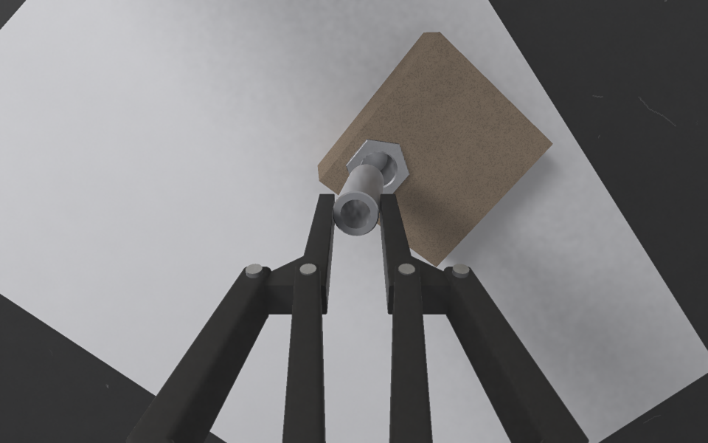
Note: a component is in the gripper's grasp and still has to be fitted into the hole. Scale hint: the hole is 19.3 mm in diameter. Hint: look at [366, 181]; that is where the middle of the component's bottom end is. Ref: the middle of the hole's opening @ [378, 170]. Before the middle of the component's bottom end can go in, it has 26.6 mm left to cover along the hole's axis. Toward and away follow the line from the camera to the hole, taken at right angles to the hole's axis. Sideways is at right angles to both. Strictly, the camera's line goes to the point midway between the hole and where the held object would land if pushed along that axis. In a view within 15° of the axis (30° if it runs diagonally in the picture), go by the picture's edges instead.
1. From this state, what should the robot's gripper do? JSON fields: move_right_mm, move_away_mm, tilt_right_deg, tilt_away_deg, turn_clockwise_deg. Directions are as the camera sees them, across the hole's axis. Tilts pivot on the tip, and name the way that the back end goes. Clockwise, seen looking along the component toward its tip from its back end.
{"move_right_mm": 8.0, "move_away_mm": 6.5, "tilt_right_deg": 8, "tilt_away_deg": 10, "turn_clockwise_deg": 0}
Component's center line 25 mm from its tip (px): [361, 194]
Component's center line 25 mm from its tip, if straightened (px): [373, 200]
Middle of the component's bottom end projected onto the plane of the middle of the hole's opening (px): [359, 166]
